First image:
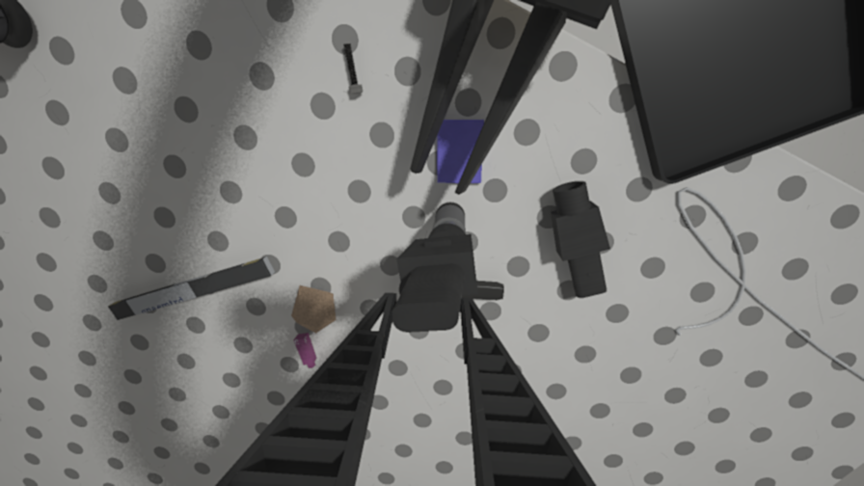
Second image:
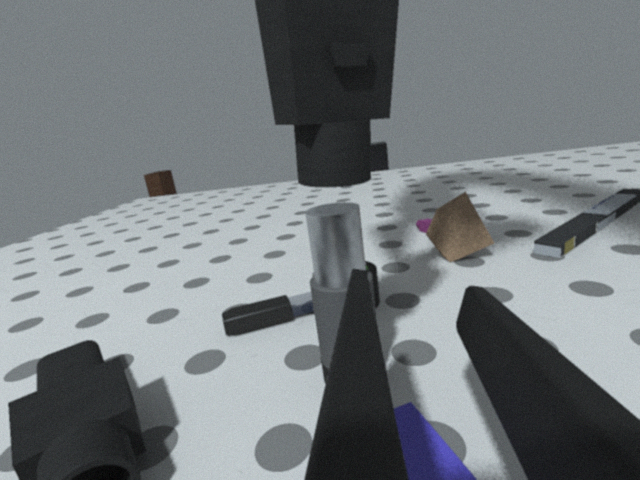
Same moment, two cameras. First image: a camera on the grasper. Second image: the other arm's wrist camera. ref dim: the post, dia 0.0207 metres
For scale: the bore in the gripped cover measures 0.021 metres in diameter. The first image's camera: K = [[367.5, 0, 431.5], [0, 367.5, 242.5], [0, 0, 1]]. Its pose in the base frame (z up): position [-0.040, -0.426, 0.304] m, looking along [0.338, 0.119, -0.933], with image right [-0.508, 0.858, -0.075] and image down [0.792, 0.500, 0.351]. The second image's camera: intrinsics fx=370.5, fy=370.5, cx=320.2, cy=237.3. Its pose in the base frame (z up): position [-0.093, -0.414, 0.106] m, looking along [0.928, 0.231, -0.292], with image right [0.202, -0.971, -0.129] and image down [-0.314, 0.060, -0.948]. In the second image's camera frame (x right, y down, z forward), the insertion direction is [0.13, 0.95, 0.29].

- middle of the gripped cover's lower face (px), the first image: (447, 242)
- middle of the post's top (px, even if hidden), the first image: (447, 247)
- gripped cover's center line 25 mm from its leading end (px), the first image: (443, 255)
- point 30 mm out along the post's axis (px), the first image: (445, 266)
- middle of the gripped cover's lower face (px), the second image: (334, 180)
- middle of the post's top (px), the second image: (332, 208)
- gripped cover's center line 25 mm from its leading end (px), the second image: (331, 103)
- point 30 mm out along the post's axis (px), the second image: (322, 126)
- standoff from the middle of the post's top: 12 mm
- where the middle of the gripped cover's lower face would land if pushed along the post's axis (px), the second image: (338, 213)
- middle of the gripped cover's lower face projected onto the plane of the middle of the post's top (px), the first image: (448, 236)
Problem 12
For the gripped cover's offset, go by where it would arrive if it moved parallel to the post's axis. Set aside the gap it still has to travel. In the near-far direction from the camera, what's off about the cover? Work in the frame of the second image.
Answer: It's too near the camera.
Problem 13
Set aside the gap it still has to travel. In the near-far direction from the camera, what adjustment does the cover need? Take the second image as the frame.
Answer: Move it farther from the camera.
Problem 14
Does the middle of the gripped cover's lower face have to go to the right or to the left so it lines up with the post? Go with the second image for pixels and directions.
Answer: left
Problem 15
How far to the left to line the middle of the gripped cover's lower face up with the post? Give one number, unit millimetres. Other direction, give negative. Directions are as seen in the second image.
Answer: 2
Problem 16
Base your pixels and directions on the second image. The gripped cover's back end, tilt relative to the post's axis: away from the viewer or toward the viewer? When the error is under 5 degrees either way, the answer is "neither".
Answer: neither
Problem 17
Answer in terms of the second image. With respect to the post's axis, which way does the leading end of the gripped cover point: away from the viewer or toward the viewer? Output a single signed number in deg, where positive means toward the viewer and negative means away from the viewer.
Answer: -2
